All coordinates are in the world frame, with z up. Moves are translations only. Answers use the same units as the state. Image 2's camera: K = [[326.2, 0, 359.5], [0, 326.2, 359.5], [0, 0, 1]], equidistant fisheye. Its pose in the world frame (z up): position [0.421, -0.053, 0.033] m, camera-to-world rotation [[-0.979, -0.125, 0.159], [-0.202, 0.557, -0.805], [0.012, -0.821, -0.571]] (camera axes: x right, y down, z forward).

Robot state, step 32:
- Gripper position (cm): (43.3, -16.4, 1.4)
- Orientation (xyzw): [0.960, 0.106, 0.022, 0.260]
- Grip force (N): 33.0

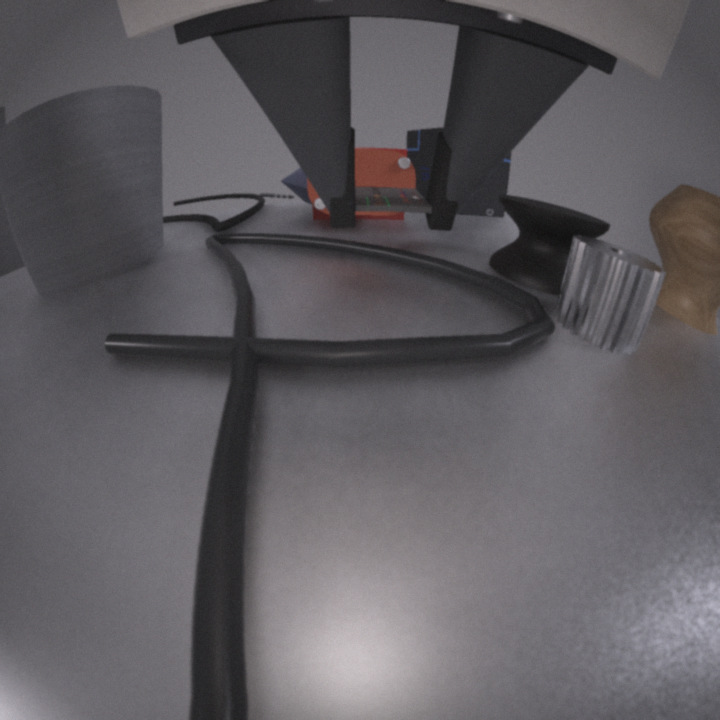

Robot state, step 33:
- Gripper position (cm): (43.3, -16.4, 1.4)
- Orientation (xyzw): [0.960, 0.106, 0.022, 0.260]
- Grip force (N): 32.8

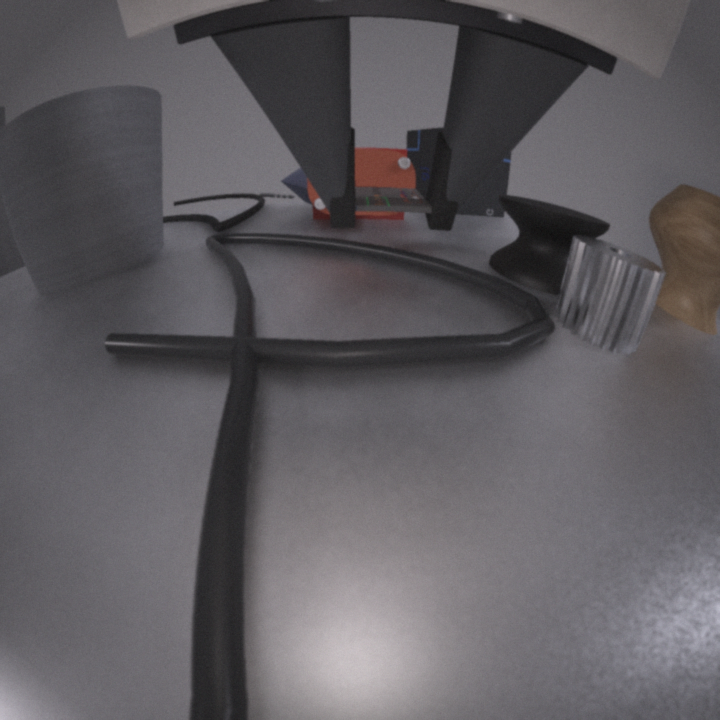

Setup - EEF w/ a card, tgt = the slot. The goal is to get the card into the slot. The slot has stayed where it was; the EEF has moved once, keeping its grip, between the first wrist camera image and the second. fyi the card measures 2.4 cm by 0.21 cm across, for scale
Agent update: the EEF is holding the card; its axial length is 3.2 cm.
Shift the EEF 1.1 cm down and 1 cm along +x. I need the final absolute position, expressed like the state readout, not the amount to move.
(44.3, -16.4, 0.3)
